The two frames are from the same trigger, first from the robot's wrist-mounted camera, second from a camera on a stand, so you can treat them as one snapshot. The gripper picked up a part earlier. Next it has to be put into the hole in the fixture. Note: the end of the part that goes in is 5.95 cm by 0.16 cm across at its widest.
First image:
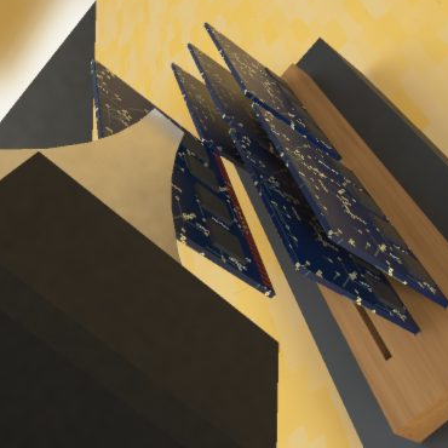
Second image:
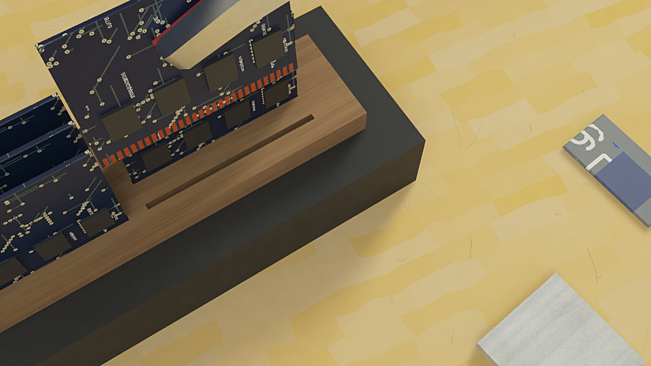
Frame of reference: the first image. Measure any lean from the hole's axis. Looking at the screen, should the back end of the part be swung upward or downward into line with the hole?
downward

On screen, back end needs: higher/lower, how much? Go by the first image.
Lower, 5°

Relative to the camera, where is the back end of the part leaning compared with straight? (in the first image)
Toward the camera

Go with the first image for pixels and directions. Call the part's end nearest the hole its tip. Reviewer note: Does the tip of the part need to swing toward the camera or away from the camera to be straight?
The tip needs to swing 2° toward the camera.

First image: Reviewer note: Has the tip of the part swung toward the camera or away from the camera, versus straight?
The tip has swung 2° away from the camera.

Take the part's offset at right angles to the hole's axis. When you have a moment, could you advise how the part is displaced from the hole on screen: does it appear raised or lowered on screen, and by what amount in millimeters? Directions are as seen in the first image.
Raised, 0.9 mm

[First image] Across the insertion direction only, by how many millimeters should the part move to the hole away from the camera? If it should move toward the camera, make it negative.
-6.6 mm
